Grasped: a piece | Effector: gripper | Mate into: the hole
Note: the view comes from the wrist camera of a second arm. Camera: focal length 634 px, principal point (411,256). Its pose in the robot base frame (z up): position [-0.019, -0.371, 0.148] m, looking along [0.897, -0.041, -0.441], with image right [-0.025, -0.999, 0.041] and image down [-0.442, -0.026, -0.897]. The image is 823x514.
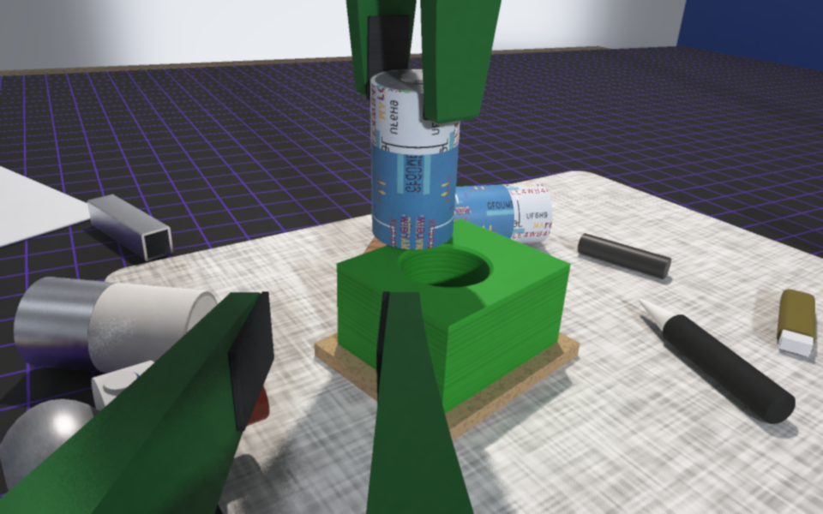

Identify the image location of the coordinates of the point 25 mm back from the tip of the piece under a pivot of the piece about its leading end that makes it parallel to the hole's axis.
(415,171)

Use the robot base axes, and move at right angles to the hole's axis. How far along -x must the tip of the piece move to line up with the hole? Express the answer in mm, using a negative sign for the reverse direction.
+25.9

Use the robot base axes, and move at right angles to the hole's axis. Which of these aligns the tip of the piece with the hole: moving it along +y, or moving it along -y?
-y

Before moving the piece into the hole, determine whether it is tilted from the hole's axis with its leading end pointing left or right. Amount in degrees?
1 degree right

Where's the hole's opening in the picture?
(445,264)

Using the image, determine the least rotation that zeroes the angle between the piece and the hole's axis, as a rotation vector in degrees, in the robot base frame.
[1, 4, 0]

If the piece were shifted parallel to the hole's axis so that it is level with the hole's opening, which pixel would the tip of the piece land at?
(412,234)

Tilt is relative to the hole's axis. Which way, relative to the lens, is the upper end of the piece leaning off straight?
Toward the lens

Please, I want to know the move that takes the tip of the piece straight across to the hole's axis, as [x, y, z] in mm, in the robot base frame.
[-25.9, -11.6, 0.0]

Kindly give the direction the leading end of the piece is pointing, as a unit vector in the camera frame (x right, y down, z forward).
[-0.02, 0.87, 0.50]

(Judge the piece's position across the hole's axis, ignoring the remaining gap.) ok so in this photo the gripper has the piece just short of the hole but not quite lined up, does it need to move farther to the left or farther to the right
farther to the right

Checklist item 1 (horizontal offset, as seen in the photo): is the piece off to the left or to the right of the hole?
Left

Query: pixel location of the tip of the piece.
(412,230)

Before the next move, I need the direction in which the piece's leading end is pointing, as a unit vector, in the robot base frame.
[0.07, -0.02, -1.00]

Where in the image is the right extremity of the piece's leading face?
(453,232)

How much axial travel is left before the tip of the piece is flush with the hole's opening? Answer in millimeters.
1.9 mm

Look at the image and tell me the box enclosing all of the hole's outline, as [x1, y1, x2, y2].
[400, 244, 490, 285]

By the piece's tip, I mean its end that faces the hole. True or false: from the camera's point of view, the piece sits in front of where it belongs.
False

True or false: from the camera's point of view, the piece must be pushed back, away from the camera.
False

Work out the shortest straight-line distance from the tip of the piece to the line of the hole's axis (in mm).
28.3
